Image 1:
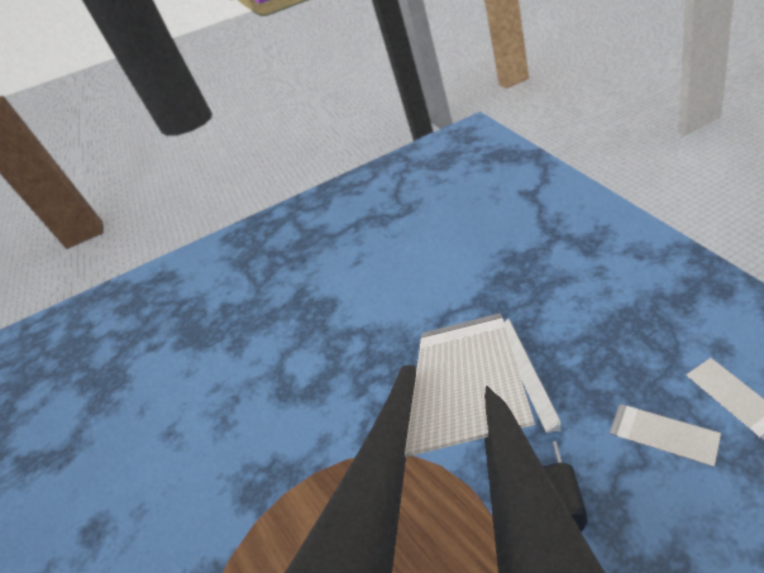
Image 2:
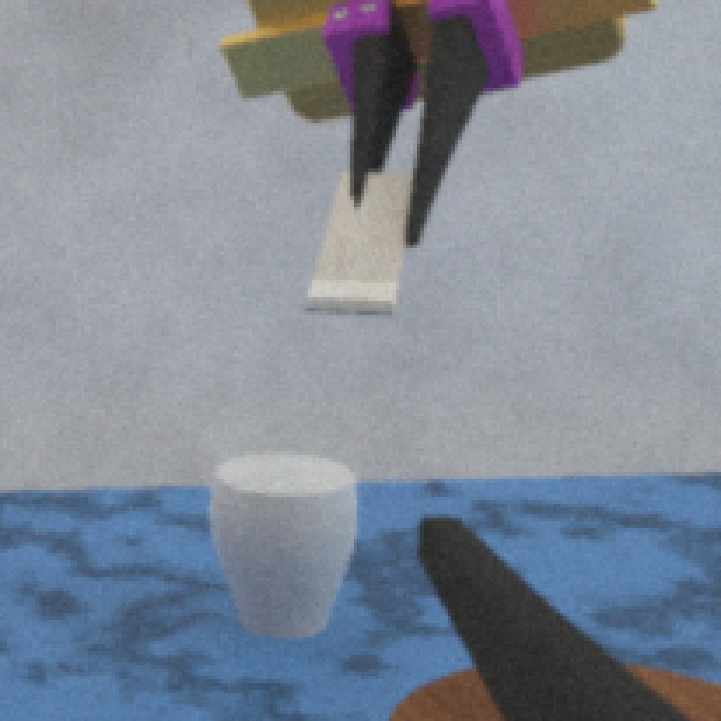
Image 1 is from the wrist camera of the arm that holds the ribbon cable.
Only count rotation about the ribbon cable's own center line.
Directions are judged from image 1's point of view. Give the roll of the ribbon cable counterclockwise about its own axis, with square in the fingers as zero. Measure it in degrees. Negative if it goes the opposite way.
15

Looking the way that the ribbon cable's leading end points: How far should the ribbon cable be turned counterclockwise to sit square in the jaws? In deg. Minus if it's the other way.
-15

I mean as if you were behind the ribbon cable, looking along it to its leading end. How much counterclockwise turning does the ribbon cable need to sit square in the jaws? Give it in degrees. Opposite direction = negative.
-15

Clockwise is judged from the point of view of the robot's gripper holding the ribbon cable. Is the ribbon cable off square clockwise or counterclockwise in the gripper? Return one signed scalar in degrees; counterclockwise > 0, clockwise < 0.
15
